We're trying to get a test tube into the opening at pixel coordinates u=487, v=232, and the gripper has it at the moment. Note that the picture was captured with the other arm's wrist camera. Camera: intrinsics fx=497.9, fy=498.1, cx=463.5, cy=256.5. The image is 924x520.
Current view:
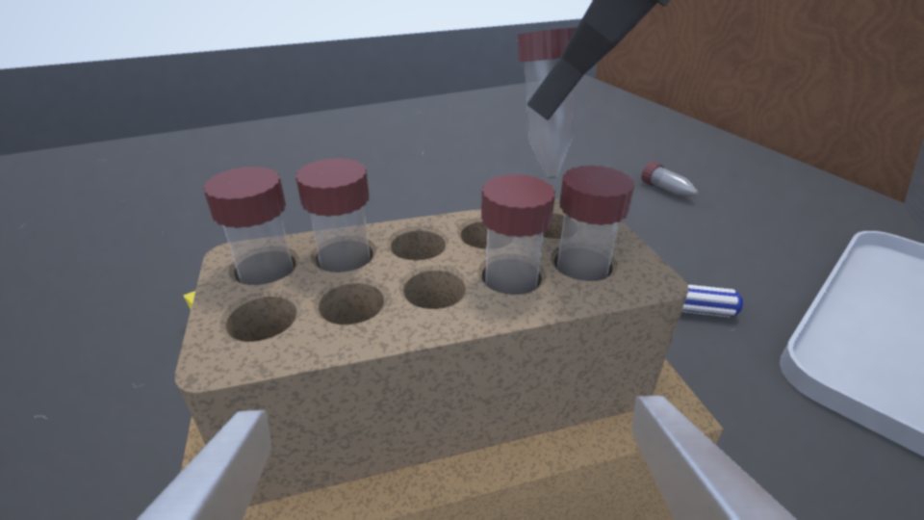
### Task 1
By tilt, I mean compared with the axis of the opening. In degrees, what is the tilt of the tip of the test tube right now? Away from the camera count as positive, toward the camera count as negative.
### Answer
-13°
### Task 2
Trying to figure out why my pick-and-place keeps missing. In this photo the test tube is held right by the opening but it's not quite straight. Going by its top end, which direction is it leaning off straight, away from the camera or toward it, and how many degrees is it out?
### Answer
Away from the camera, 13°
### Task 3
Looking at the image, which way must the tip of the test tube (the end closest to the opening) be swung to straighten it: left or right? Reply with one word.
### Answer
left
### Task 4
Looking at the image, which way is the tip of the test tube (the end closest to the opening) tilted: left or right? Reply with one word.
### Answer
right
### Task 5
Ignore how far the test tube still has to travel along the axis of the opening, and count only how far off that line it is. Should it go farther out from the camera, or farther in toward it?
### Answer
Farther in toward the camera, 32 mm.
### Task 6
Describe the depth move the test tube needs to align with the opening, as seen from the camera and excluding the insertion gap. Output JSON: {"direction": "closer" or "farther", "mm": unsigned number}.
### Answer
{"direction": "closer", "mm": 32}
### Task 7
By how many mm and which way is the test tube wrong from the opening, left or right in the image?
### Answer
23 mm right
